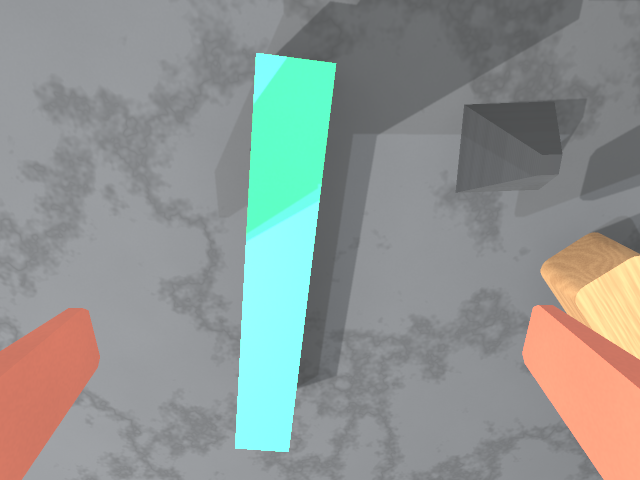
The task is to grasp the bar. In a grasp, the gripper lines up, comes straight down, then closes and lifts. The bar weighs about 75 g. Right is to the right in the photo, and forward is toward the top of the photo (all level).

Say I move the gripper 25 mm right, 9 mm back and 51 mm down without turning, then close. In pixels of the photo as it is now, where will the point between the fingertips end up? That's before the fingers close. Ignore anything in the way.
(381, 271)

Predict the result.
It's held firmly, and lifts cleanly.

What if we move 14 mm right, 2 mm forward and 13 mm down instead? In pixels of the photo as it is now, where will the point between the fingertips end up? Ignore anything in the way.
(365, 298)

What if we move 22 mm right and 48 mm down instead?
(374, 252)

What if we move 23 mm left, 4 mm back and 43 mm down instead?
(245, 269)

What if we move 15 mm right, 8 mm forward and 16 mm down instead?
(367, 272)

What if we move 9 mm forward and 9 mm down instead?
(312, 280)

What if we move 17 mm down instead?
(313, 296)

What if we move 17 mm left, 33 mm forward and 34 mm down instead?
(252, 166)
